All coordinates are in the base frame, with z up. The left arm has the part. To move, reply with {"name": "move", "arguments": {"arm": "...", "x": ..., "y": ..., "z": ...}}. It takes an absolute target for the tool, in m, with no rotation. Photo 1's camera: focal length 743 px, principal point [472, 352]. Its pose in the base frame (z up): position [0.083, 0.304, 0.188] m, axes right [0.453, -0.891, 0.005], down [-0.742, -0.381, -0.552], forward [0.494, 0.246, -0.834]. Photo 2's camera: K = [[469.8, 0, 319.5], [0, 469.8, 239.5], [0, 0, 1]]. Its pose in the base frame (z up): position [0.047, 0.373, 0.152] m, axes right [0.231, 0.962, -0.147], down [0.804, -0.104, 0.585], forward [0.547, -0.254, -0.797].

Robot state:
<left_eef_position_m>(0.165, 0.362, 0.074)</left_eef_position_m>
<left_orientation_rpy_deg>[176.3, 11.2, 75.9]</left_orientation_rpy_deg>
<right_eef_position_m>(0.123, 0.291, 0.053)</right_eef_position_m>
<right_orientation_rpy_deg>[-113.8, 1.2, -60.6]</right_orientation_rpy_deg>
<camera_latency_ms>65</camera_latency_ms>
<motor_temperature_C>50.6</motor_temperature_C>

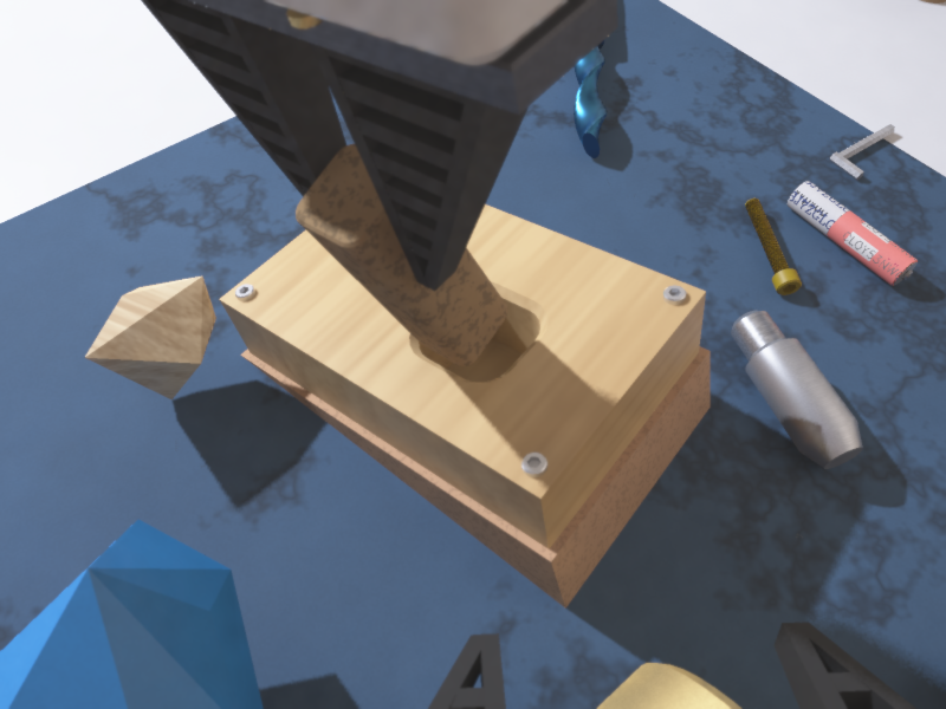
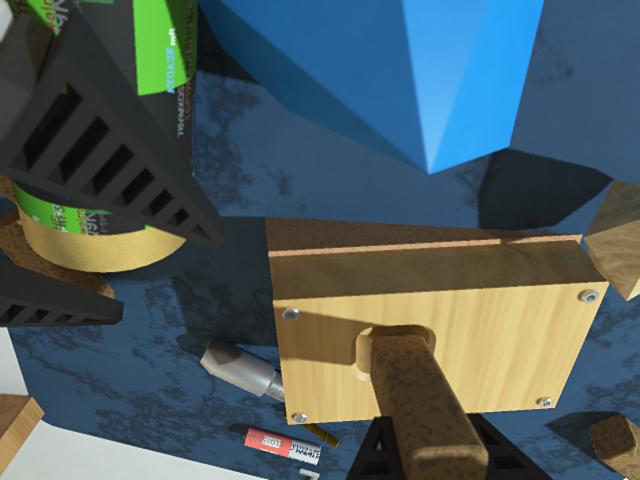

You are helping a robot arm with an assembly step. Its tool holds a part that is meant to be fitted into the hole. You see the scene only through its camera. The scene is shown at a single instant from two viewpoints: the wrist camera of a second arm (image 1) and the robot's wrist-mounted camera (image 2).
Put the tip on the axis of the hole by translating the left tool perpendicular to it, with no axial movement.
{"name": "move", "arguments": {"arm": "left", "x": 0.169, "y": 0.361, "z": 0.074}}
